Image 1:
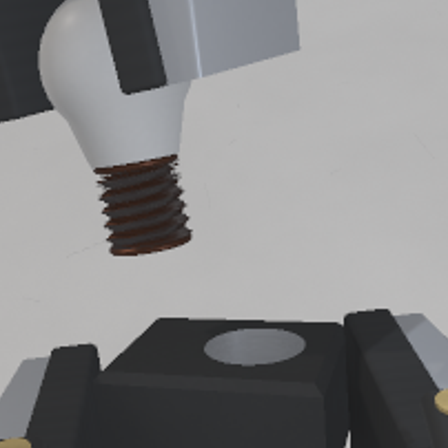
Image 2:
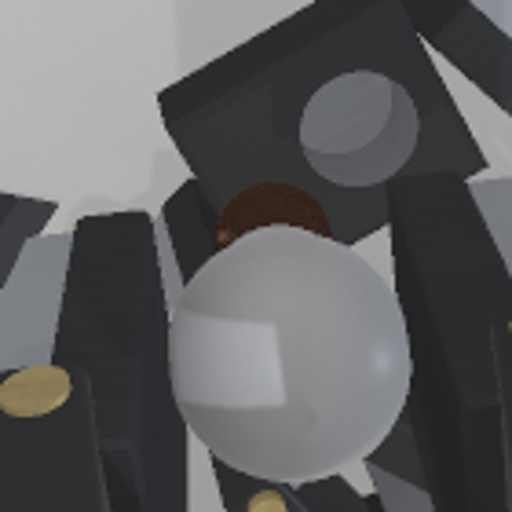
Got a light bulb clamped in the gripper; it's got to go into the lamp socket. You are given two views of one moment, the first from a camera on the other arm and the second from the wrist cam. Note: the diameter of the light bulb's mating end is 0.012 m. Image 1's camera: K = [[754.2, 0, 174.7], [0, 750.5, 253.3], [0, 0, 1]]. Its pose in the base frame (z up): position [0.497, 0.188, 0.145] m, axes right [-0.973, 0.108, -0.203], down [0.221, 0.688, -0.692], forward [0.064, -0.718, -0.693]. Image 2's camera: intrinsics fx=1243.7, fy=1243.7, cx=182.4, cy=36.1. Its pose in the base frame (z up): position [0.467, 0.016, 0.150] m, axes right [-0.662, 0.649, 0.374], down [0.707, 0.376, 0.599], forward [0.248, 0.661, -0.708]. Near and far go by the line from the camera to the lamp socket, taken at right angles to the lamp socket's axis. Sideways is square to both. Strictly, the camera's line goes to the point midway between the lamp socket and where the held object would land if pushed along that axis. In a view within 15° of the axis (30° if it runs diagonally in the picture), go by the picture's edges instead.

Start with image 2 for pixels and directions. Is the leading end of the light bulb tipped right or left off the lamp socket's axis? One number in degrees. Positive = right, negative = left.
+6
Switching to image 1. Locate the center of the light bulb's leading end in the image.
(151, 246)
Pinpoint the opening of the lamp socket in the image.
(254, 345)
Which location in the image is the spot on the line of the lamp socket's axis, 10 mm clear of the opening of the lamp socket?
(249, 274)
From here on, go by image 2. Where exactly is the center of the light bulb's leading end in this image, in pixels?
(272, 233)
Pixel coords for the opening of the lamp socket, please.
(359, 129)
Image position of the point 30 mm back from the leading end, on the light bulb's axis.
(292, 386)
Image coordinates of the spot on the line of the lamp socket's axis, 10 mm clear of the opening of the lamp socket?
(380, 157)
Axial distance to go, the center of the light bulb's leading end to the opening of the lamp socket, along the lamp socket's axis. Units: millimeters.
13.8 mm
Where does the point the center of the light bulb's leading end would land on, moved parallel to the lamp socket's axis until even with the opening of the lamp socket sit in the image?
(253, 188)
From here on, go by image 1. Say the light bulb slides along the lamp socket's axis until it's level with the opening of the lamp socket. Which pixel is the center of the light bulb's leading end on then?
(160, 340)
